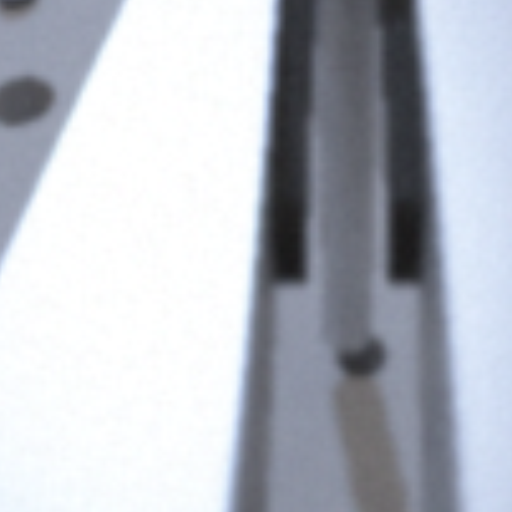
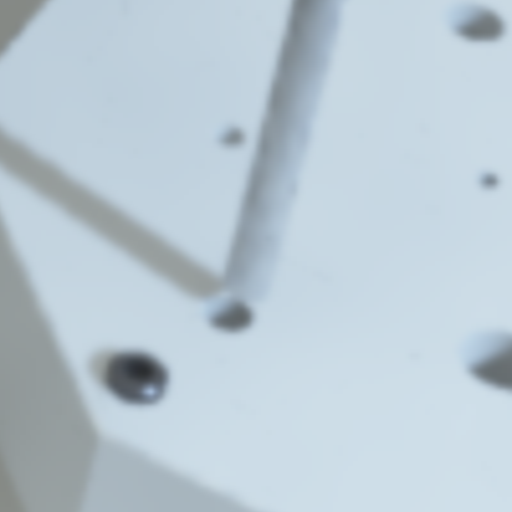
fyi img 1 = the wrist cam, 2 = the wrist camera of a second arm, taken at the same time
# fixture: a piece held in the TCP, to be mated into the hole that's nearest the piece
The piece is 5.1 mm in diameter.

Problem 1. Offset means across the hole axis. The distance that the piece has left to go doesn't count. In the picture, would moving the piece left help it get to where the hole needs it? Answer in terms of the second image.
Yes
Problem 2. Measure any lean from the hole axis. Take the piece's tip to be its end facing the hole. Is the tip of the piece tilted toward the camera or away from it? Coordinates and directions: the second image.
away
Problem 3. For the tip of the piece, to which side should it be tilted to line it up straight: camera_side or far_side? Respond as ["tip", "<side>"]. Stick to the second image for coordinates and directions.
["tip", "camera_side"]
